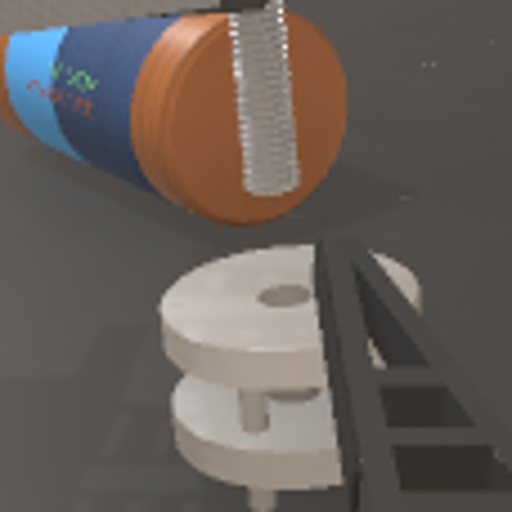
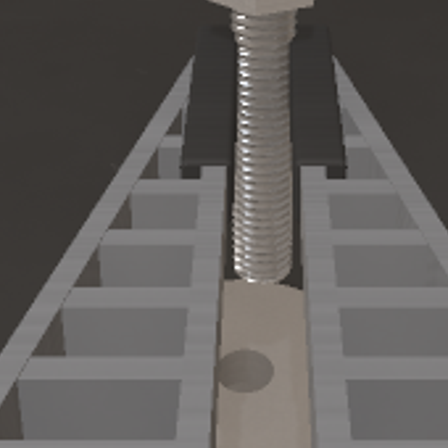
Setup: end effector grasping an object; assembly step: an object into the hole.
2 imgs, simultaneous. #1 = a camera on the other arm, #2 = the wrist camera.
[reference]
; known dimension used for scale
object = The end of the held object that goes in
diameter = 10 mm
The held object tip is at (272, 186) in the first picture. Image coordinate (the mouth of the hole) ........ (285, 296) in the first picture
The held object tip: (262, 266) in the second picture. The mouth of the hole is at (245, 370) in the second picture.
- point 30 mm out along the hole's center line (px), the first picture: (271, 142)
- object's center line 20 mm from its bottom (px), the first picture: (262, 79)
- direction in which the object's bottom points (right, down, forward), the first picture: [0.11, 0.94, 0.32]
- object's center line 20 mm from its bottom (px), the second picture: (263, 165)
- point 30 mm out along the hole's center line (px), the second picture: (244, 230)
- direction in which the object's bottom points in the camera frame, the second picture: [0.00, 0.93, 0.38]
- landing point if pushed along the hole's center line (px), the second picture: (262, 370)
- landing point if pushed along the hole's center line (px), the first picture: (283, 302)
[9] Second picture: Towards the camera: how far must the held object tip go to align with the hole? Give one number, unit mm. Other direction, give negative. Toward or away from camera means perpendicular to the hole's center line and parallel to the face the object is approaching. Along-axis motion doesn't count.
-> 0
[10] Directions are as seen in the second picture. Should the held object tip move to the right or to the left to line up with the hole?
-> left
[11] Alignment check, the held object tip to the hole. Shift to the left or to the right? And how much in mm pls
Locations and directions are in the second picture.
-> 3 mm left
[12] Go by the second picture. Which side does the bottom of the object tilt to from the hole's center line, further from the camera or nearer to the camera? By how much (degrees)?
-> 0°
